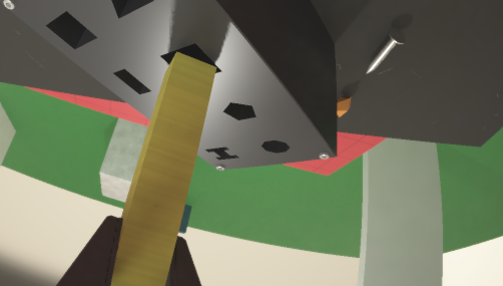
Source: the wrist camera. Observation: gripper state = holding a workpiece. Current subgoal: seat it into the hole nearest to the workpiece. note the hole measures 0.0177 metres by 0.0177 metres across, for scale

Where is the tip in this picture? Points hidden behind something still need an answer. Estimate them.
(190, 69)

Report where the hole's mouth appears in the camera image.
(191, 63)

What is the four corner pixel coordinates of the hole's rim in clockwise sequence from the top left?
(159, 55), (195, 43), (222, 71), (187, 81)

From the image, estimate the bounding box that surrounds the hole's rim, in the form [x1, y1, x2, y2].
[159, 43, 222, 81]

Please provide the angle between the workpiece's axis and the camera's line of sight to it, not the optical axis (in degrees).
56

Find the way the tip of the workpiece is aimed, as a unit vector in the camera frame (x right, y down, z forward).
[0.22, -0.82, 0.53]

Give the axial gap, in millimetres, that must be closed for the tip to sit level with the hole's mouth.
2 mm

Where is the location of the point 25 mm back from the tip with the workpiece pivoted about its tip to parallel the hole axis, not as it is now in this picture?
(174, 125)

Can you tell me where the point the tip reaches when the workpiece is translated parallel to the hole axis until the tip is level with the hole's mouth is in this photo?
(191, 65)

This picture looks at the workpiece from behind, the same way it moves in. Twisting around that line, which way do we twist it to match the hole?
Clockwise.

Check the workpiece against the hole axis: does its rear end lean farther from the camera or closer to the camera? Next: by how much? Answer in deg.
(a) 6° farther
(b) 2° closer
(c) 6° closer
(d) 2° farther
d

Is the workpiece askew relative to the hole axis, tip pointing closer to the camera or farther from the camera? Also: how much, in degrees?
2° closer

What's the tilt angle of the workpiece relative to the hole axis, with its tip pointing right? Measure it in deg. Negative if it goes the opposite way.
0

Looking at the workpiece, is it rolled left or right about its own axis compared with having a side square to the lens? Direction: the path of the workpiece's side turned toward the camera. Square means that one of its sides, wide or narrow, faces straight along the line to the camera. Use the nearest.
Right

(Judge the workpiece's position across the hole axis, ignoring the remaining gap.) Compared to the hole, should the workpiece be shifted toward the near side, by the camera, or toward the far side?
Toward the near side, 1 mm.

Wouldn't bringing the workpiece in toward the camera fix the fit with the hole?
Yes
